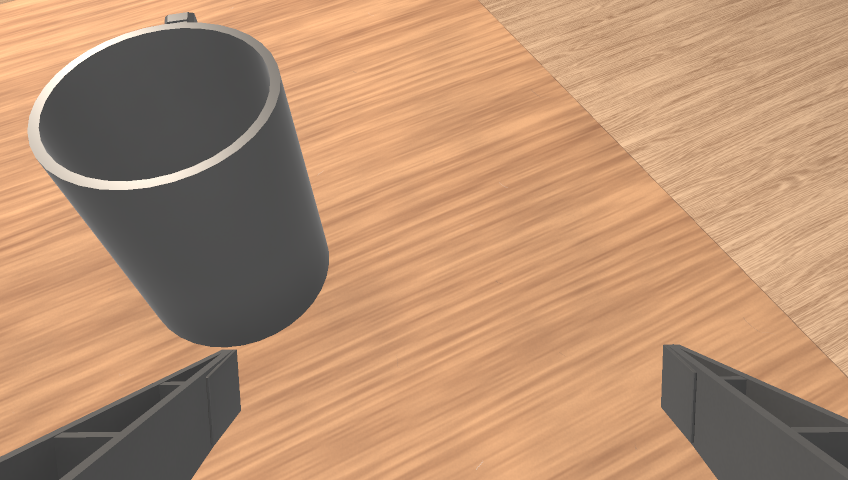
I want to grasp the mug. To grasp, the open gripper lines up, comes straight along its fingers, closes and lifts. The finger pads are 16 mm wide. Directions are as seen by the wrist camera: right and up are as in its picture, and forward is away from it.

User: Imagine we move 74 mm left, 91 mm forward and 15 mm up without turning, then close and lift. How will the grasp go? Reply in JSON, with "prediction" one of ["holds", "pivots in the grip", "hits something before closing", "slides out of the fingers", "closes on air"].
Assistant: {"prediction": "slides out of the fingers"}

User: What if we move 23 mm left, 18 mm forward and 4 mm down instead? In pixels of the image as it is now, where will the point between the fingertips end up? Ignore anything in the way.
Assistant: [363, 376]

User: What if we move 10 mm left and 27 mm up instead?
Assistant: [408, 267]
